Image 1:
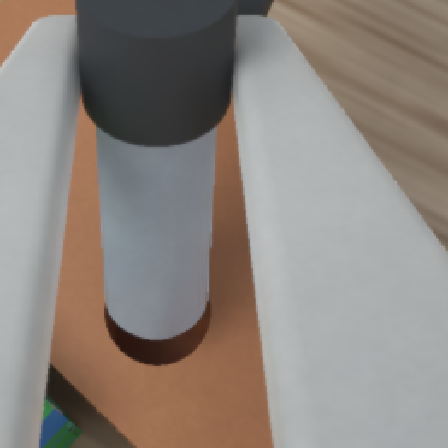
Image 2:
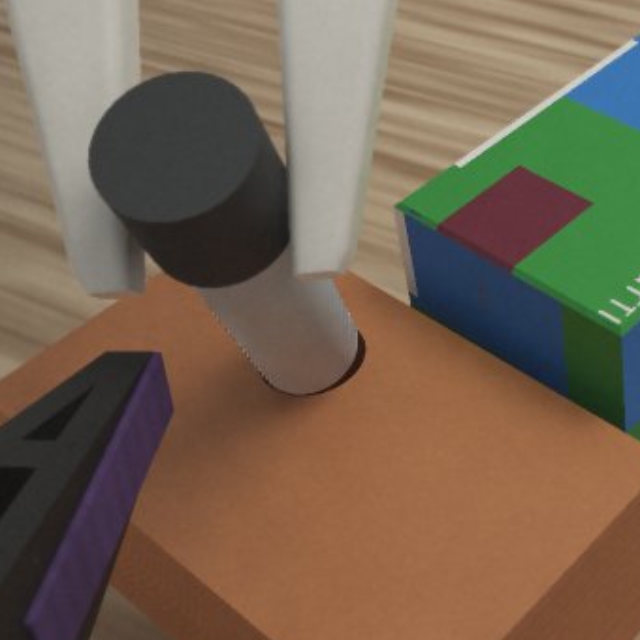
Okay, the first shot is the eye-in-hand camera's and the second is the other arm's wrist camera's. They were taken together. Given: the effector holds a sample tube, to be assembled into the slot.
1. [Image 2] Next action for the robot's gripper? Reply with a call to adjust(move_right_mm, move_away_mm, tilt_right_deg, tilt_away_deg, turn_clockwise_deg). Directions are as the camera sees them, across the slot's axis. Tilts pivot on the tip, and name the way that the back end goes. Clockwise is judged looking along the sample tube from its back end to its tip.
adjust(0.1, 0.9, 8, 23, 0)
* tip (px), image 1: (156, 299)
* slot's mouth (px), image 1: (157, 310)
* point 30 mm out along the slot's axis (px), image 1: (149, 253)
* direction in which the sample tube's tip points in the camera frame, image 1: [-0.01, 0.72, 0.70]
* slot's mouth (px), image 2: (312, 355)
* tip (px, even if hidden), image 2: (308, 347)
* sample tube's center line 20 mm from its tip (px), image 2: (260, 274)
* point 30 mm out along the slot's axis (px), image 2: (256, 137)
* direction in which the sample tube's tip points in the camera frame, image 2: [0.05, 0.46, 0.89]
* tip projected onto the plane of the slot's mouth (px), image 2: (312, 361)
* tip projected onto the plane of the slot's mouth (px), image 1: (156, 302)
